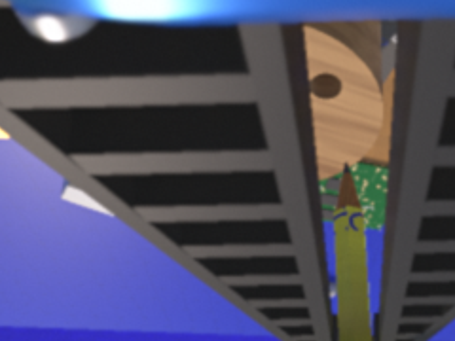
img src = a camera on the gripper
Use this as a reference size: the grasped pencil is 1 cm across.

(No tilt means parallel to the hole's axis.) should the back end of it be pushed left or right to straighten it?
left
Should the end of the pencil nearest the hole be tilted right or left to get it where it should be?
right
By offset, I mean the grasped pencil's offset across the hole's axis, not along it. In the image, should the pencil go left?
Yes
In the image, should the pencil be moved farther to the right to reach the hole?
No
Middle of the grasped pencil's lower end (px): (346, 163)
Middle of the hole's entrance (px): (325, 86)
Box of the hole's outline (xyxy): [309, 73, 342, 99]
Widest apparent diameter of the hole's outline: 33 px
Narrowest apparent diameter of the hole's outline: 26 px
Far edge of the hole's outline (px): (326, 99)
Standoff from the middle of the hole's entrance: 2.88 cm
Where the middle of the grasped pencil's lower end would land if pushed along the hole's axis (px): (345, 84)
